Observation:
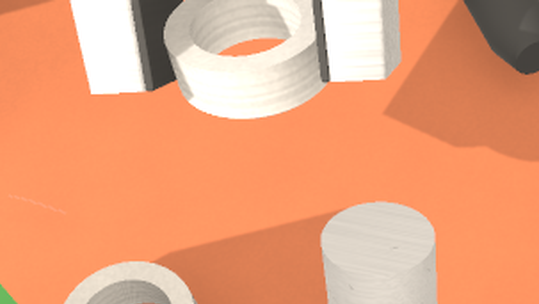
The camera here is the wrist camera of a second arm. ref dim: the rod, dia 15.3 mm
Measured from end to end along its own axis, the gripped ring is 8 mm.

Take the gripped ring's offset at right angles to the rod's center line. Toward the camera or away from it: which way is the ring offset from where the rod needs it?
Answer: Away

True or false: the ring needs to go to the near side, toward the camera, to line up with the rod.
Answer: True

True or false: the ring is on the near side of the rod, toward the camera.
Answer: False

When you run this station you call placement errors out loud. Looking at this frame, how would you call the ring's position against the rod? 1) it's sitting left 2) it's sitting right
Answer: 1

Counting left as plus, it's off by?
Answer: 14 mm

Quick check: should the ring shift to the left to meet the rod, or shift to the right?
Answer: It should shift to the right.

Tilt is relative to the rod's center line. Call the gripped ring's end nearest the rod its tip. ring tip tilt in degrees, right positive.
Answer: 5

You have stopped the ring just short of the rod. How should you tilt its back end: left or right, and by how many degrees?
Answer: Right, 5°

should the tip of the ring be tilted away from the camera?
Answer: no

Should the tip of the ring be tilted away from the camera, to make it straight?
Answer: No
